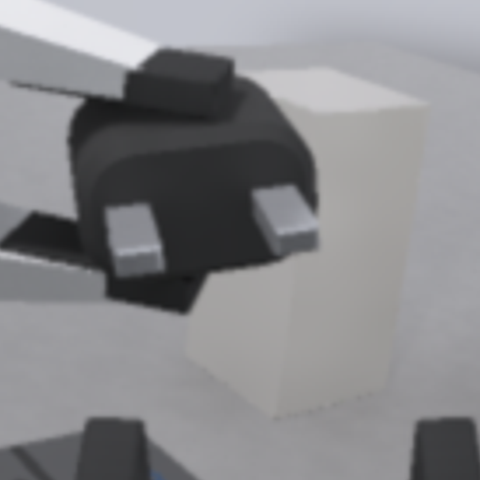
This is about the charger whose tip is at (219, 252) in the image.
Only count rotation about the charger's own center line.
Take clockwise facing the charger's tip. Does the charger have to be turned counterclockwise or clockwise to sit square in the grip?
Clockwise
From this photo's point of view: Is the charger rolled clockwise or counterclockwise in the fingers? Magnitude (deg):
Counterclockwise, 10.7°
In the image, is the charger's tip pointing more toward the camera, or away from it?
Toward
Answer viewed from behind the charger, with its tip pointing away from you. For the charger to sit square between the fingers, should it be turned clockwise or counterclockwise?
Counterclockwise
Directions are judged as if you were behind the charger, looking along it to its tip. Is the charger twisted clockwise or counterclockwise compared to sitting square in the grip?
Clockwise
